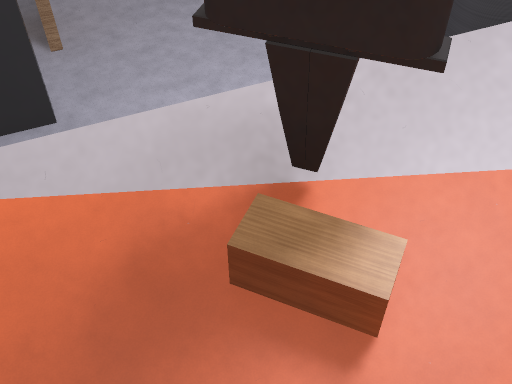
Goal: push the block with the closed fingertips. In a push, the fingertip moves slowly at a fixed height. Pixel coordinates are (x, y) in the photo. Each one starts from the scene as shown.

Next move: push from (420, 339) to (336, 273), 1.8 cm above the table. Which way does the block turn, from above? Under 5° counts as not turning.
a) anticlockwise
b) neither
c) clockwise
b

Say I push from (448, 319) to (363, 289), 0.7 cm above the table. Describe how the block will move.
It slides along with almost no turn.

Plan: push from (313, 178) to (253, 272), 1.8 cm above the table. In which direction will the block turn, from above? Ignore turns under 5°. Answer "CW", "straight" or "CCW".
CCW

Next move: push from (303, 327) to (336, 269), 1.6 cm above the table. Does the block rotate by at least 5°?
Yes.

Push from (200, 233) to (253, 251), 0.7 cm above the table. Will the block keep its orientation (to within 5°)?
Yes.

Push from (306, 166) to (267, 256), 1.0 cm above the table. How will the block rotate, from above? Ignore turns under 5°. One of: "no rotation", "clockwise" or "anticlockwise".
anticlockwise

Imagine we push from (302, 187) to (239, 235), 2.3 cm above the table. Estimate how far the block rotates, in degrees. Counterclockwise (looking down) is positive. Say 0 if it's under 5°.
34

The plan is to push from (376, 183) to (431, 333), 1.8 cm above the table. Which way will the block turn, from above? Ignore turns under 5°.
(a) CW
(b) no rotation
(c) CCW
a

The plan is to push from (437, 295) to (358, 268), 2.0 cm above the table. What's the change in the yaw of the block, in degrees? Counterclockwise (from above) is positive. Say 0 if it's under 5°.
0

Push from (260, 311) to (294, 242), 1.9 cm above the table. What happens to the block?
It slides, and turns clockwise by about 20° (seen from above).
